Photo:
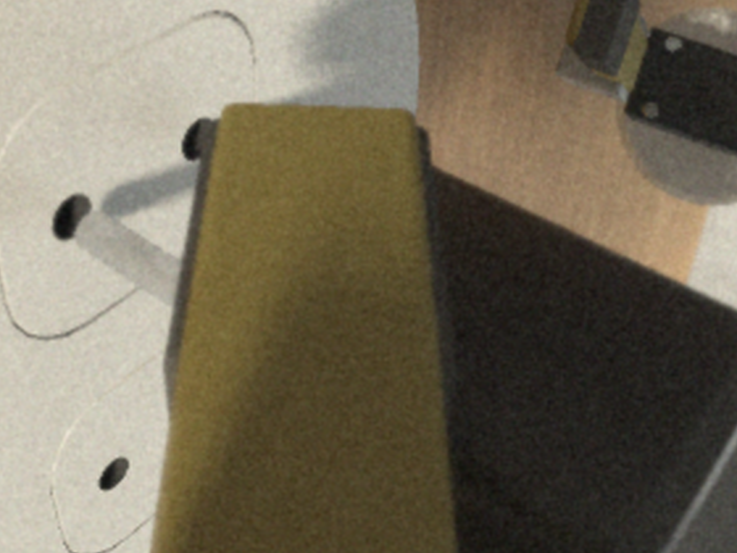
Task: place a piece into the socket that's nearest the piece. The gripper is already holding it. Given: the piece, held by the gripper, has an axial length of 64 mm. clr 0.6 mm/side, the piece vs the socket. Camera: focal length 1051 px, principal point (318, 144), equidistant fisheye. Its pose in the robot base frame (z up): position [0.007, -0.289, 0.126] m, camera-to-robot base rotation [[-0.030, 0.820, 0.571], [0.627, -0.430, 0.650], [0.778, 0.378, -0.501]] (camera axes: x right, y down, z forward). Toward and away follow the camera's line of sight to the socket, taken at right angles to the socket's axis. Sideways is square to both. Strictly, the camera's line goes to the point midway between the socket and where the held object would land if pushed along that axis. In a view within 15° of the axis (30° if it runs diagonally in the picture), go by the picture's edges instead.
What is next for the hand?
It's lined up and straight, so guide it straight in.
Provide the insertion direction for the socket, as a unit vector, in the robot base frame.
[0.00, 0.00, -1.00]
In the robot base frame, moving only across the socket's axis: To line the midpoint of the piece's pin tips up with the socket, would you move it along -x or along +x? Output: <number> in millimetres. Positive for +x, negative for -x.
0
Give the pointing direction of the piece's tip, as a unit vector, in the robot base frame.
[0.00, 0.00, -1.00]
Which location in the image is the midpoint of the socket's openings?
(137, 176)
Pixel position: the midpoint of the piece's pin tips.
(153, 185)
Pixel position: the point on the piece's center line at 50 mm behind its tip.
(565, 415)
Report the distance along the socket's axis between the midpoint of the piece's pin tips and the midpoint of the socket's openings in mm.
3 mm
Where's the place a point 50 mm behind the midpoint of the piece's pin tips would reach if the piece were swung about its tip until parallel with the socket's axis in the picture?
(565, 415)
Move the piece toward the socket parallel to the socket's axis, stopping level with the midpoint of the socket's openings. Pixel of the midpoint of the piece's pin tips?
(137, 176)
